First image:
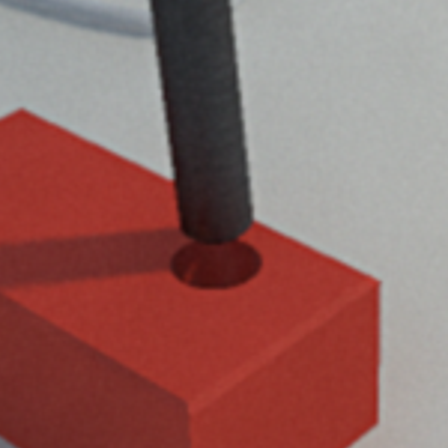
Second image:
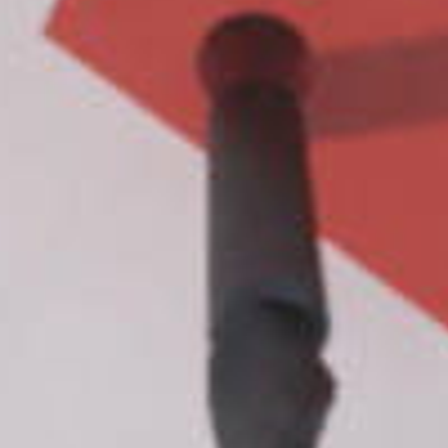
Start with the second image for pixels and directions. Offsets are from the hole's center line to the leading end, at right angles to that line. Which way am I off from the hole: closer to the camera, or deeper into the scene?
Deeper into the scene.
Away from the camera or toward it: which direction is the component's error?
Away from the camera.
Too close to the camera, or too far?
Too far.
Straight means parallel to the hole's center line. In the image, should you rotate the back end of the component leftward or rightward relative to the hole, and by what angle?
Leftward, 4°
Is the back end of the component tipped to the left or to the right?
right
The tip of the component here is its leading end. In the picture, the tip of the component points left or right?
left
